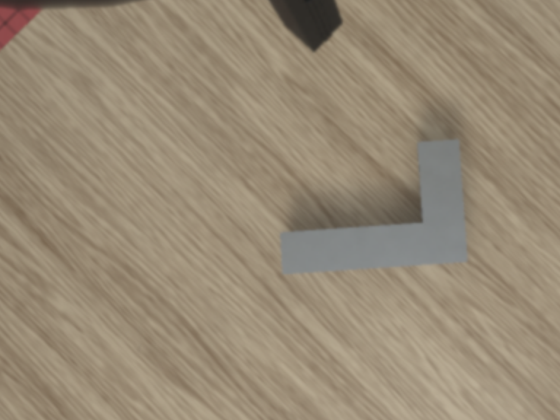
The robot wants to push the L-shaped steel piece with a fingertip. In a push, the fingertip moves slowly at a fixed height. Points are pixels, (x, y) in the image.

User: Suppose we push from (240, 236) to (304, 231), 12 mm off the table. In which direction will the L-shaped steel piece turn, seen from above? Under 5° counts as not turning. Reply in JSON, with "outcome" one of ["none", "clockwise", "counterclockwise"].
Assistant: {"outcome": "none"}
